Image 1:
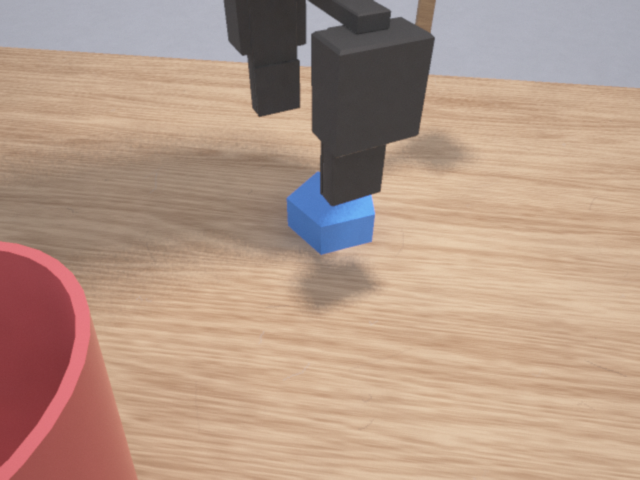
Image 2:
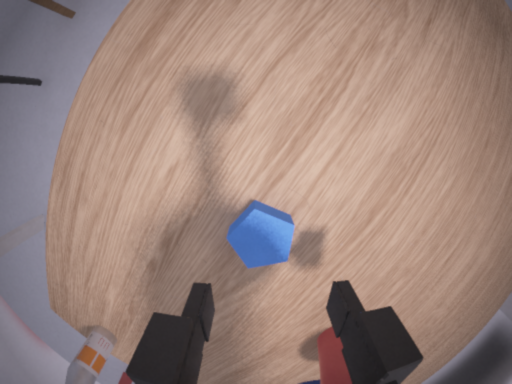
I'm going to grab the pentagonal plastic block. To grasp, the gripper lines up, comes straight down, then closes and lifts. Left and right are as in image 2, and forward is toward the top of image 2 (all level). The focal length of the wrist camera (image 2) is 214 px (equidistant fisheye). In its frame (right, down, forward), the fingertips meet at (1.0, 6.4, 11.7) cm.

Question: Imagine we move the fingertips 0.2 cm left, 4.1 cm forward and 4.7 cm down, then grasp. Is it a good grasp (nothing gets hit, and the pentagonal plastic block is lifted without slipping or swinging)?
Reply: Yes

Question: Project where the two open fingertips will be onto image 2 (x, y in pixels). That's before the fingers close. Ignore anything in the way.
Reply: (216, 207) and (315, 207)

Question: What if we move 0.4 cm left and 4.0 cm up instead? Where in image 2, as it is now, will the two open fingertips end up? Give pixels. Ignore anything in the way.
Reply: (192, 350) and (342, 347)

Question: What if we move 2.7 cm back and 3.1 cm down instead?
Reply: (223, 295) and (312, 293)

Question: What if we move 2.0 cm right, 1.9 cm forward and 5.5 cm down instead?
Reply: (249, 230) and (336, 229)
